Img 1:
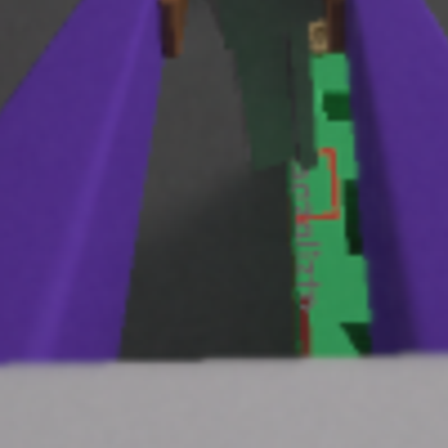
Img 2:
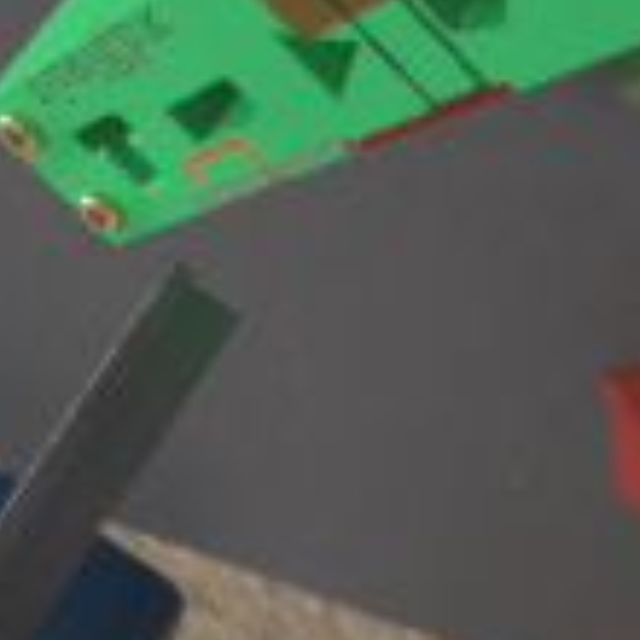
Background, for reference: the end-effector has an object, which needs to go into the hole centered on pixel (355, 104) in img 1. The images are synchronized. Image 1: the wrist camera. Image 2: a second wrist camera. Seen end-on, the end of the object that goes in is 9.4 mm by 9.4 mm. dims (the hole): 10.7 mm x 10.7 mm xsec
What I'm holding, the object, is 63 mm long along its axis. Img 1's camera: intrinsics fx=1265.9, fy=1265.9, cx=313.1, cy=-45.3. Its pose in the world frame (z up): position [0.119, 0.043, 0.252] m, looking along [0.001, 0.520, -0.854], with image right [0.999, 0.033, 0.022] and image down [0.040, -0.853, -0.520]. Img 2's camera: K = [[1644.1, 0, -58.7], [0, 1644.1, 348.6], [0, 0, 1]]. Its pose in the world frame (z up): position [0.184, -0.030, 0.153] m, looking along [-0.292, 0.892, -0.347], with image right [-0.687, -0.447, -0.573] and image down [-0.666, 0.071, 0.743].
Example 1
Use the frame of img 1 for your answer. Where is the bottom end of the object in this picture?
[278, 151]
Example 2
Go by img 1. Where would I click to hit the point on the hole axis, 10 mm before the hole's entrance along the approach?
[358, 78]
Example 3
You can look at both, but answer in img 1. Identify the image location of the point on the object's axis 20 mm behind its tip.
[271, 88]
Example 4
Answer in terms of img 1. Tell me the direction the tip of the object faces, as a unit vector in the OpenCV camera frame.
[0.03, 0.57, 0.82]
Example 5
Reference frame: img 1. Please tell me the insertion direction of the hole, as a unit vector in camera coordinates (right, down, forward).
[-0.02, 0.52, 0.85]
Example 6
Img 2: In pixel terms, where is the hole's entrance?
[123, 155]
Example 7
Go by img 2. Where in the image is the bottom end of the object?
[201, 297]
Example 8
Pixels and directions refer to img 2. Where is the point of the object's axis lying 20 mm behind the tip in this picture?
[104, 441]
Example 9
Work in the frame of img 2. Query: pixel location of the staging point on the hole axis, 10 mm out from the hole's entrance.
[77, 215]
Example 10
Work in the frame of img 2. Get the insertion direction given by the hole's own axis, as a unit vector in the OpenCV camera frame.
[0.57, -0.74, 0.35]
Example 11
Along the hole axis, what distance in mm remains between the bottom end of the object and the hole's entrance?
13.8 mm
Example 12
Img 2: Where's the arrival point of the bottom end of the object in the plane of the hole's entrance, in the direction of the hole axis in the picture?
[265, 207]
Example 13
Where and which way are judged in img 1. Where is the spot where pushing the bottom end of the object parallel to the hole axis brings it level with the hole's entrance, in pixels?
[278, 184]
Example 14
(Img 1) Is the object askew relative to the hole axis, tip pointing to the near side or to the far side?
near side
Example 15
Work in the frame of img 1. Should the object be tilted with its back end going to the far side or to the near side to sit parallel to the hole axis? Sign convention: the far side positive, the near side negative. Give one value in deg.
-3
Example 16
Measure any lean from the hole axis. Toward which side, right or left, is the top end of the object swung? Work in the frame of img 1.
left
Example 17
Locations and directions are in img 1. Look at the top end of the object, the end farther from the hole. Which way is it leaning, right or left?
Left
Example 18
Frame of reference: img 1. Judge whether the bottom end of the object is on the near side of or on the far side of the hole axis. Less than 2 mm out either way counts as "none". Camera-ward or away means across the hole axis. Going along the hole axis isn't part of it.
near side
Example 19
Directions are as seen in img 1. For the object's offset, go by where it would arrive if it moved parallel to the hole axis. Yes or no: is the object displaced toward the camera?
Yes
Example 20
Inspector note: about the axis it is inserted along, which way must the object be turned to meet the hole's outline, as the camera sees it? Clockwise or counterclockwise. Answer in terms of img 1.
clockwise
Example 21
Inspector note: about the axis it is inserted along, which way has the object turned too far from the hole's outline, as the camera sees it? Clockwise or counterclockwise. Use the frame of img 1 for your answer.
counterclockwise
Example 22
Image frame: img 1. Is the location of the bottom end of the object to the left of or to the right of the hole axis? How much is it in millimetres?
11.8 mm left
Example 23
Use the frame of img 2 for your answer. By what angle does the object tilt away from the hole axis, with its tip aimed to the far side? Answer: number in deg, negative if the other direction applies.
-4
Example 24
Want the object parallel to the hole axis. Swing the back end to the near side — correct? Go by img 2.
yes
